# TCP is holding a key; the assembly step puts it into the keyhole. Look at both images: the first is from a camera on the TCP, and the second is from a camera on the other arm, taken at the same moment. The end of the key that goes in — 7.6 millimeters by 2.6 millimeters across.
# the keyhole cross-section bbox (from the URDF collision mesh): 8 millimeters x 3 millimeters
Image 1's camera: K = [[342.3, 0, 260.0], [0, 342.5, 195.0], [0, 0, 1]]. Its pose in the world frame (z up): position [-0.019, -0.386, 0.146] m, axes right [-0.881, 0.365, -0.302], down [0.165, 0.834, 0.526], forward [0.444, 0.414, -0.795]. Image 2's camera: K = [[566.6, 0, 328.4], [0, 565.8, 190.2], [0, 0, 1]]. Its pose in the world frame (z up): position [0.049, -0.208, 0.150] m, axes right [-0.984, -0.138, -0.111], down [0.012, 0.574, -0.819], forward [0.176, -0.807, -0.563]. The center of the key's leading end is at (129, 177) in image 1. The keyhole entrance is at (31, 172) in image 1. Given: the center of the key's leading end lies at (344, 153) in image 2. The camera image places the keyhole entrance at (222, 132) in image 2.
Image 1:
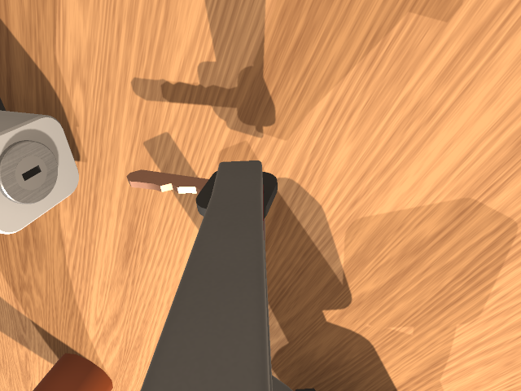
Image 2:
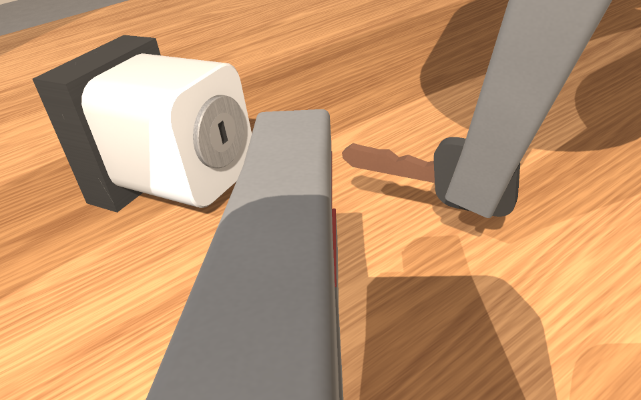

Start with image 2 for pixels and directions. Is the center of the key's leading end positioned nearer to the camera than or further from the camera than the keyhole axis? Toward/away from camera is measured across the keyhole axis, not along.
further
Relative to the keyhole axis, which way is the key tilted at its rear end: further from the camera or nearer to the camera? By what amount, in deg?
0 deg
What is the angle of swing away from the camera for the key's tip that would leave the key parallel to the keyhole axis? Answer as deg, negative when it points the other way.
0
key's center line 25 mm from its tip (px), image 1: (192, 186)
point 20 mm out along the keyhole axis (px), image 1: (72, 179)
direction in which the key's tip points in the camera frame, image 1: [-0.95, -0.14, 0.27]
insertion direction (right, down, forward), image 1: [-0.95, -0.14, 0.27]
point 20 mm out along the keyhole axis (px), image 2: (271, 141)
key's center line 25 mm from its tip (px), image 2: (419, 167)
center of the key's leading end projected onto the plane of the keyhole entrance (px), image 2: (230, 132)
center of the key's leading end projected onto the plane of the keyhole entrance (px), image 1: (32, 162)
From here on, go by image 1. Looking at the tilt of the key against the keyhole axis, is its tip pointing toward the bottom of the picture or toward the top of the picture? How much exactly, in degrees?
0 deg
